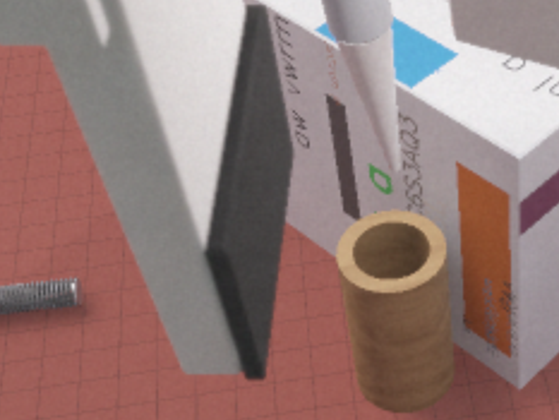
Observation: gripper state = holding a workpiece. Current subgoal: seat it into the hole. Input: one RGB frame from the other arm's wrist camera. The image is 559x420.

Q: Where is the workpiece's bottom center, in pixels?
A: (395, 168)
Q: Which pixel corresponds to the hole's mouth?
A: (391, 250)
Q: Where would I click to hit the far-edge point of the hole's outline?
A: (388, 222)
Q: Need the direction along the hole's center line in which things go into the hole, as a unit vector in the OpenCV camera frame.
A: [-0.01, 0.68, 0.73]
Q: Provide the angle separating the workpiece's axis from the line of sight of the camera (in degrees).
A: 46 degrees
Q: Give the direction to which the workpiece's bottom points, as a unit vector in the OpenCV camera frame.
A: [0.08, 0.67, 0.74]
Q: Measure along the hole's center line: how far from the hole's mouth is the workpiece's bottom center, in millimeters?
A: 28 mm
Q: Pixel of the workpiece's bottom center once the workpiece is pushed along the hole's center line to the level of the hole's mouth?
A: (404, 255)
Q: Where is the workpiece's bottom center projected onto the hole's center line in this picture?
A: (381, 163)
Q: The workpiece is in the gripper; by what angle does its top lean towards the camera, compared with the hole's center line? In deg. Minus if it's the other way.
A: 0
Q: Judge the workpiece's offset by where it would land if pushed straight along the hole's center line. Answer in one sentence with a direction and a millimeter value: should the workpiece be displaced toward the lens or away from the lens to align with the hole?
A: It should be displaced 2 mm away from the lens.
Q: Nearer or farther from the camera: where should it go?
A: farther
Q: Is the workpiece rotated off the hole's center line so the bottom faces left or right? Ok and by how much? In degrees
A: right, 5 degrees
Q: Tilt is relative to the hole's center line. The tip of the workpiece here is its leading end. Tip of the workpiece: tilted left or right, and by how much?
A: Right by 5°
